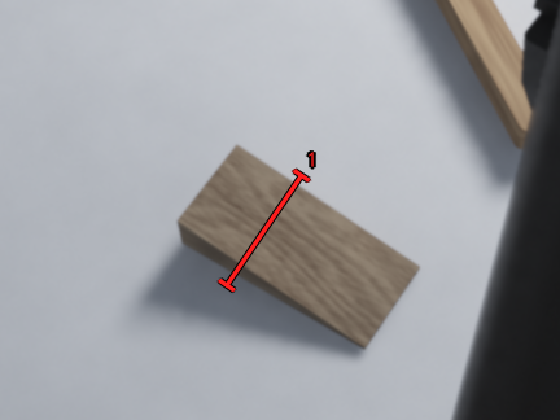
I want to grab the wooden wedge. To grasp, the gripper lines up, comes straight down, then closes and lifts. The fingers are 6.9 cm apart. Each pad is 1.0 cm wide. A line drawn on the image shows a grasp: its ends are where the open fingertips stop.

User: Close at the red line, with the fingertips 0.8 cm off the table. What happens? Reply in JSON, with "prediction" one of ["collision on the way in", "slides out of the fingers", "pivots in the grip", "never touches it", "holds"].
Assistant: {"prediction": "holds"}
